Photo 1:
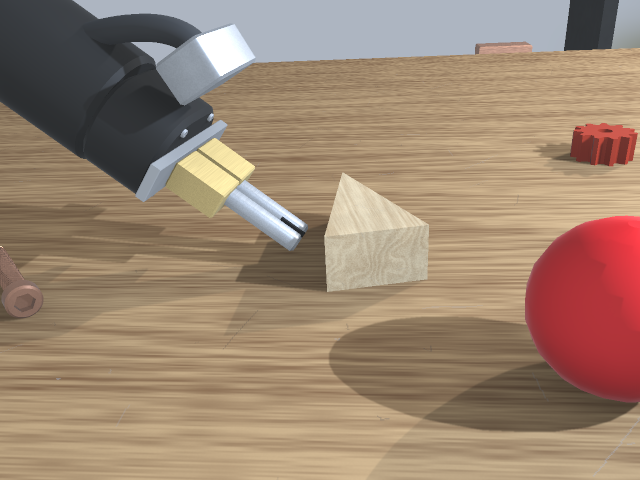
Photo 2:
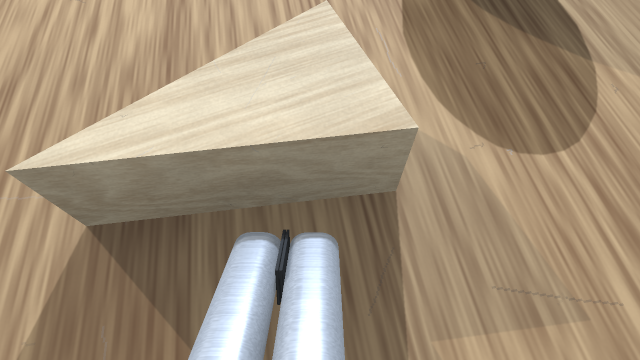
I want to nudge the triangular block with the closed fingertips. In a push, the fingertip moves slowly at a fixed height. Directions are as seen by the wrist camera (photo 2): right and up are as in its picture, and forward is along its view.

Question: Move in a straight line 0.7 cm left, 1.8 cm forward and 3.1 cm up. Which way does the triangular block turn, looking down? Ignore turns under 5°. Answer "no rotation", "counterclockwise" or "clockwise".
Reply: no rotation

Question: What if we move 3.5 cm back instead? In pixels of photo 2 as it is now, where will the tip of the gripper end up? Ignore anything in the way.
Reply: (267, 283)

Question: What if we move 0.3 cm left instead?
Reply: (274, 244)

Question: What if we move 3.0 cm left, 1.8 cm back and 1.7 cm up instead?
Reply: (136, 178)

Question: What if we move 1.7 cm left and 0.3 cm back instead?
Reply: (218, 246)
